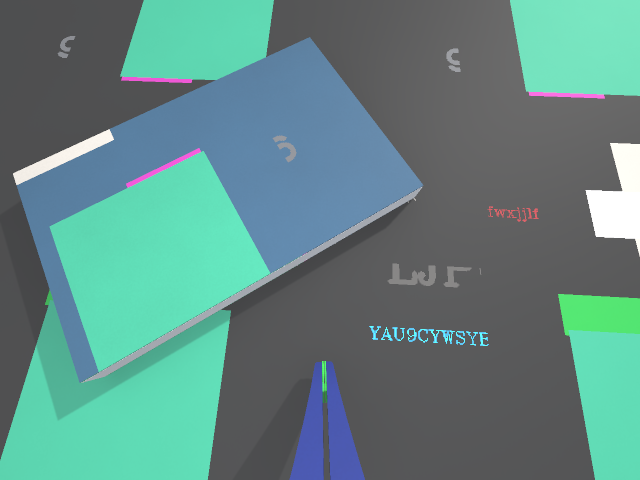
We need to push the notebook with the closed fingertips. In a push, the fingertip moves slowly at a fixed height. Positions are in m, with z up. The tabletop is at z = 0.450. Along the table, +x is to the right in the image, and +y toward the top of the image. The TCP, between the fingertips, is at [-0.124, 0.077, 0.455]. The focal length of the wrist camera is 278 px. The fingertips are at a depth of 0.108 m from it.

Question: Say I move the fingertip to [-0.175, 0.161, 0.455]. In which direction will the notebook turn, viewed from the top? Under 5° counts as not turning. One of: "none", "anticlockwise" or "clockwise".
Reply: none
